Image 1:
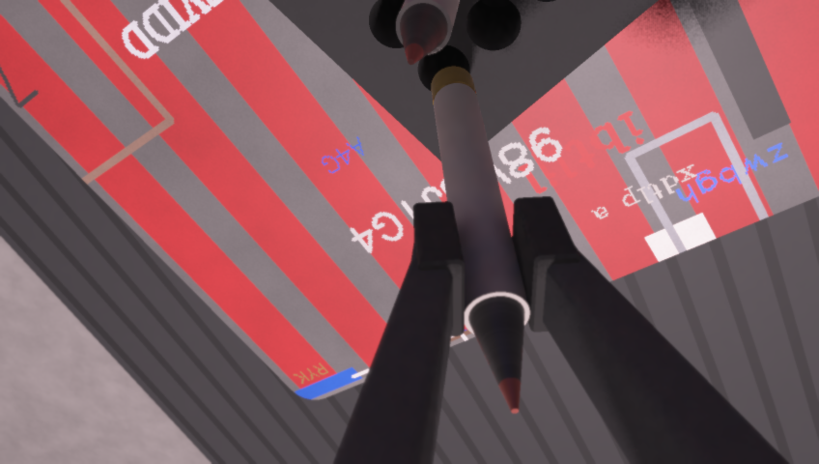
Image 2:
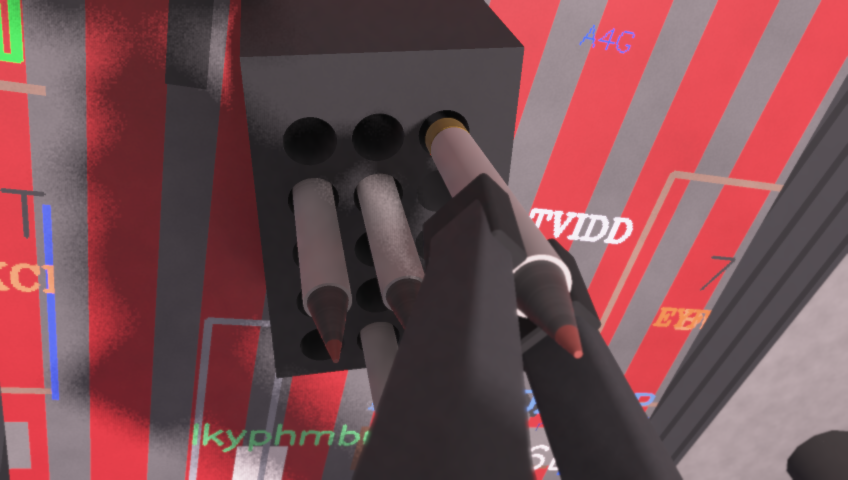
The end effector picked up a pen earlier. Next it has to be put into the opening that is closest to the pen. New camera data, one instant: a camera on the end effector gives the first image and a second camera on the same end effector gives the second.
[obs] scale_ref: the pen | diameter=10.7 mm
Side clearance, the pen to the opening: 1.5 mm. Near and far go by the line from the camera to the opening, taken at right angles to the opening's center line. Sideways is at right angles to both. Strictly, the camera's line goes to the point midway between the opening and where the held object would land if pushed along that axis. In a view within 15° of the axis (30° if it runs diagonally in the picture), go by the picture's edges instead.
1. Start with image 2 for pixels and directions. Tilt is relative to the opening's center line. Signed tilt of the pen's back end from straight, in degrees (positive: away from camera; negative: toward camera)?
-11°

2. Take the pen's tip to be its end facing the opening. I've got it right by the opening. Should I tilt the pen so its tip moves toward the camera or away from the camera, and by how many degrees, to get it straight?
Tip toward the camera, 11°

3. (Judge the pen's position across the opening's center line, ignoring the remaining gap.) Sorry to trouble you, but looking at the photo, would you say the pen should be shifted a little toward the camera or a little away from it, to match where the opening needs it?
away
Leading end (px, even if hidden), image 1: (452, 84)
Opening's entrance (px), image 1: (443, 70)
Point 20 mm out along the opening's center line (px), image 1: (436, 101)
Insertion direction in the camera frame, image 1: [0.13, -0.55, 0.82]
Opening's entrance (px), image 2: (444, 133)
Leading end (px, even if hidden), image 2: (445, 137)
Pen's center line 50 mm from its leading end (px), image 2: (490, 211)
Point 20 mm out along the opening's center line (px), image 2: (462, 171)
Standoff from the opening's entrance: 7 mm
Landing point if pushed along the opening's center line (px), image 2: (439, 125)
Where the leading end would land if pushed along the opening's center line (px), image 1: (454, 73)

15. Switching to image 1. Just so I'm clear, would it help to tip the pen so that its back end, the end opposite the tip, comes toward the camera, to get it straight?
Yes

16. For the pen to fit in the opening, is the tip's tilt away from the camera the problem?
No
